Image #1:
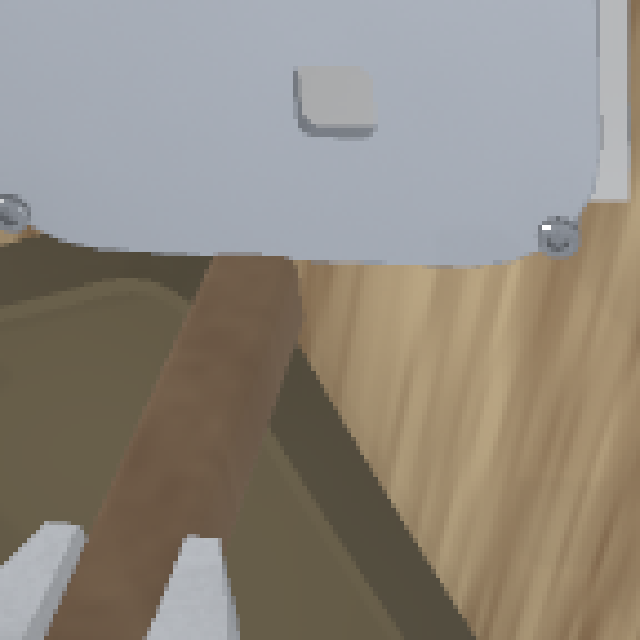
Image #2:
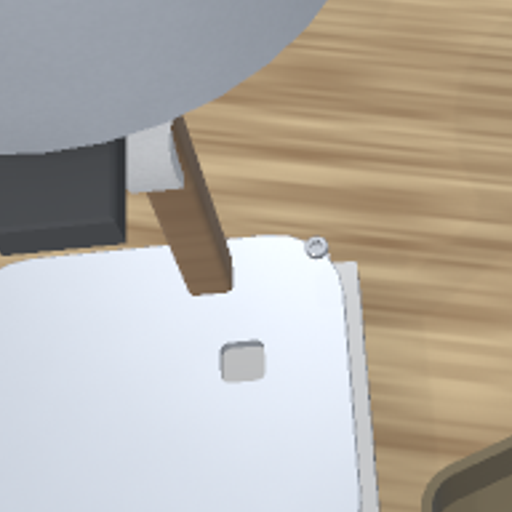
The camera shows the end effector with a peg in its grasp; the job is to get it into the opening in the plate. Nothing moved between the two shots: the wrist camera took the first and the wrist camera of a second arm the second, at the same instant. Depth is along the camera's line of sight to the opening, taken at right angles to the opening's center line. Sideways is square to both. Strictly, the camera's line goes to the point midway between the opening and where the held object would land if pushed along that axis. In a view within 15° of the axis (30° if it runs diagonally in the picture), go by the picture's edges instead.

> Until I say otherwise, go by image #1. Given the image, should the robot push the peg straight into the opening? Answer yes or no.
Yes. It's lined up and straight, so push it straight in.
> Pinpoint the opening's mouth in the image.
(334, 102)
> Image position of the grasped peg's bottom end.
(258, 288)
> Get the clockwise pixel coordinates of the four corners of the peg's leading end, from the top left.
(215, 253), (293, 257), (301, 322), (226, 318)
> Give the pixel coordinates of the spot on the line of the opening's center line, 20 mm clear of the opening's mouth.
(299, 183)
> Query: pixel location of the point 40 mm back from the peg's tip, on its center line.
(153, 558)
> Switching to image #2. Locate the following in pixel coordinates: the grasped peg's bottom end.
(210, 275)
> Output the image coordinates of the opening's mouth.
(242, 361)
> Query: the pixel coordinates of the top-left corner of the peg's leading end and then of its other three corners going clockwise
(190, 260), (230, 255), (231, 291), (190, 295)
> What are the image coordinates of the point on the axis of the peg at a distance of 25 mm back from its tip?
(185, 209)
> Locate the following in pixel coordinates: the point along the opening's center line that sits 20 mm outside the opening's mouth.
(227, 322)
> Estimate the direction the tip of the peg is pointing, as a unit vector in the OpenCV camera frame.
[0.01, 0.43, 0.90]
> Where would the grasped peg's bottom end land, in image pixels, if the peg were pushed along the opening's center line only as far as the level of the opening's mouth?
(243, 360)
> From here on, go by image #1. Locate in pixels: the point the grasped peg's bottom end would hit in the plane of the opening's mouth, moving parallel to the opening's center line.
(336, 104)
